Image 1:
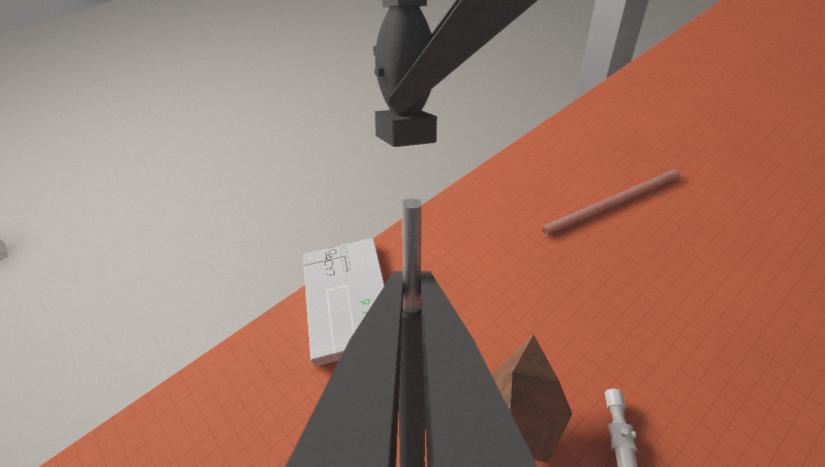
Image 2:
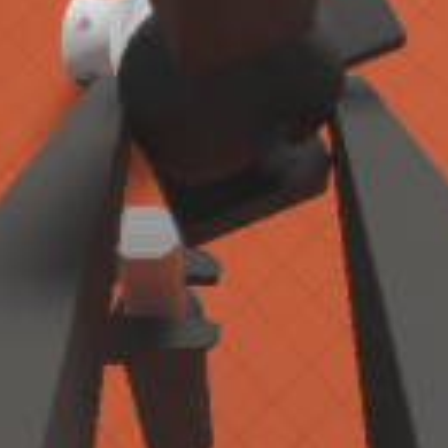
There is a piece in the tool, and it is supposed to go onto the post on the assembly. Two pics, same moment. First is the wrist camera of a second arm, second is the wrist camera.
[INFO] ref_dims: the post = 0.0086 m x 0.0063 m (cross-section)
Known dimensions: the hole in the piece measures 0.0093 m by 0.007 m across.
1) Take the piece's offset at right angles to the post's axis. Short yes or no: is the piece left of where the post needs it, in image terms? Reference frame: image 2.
No
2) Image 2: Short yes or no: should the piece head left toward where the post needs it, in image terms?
Yes
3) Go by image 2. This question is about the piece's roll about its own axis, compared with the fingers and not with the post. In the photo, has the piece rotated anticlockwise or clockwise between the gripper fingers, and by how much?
It has rotated 24° anticlockwise between the fingers.
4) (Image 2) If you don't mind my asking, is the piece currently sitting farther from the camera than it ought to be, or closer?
farther
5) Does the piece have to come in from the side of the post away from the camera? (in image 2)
Yes
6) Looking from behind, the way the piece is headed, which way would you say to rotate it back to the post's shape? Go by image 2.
Clockwise.
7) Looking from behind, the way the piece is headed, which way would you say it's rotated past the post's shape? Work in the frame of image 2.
Counterclockwise.
